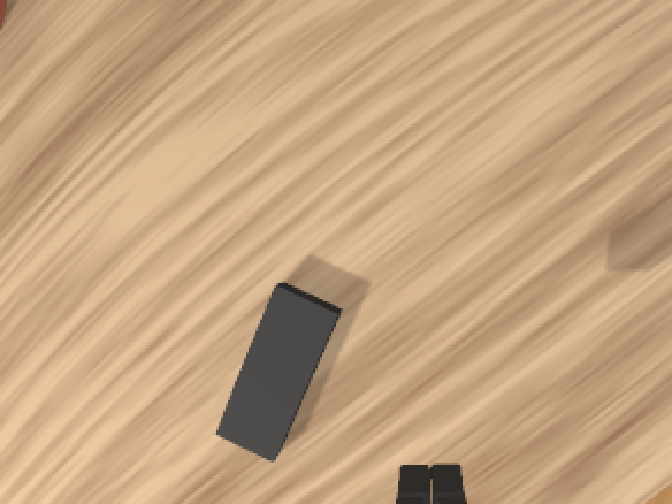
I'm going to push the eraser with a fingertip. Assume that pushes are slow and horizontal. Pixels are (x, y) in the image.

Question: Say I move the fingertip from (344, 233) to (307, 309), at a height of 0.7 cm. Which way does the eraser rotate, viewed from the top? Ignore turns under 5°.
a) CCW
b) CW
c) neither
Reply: c
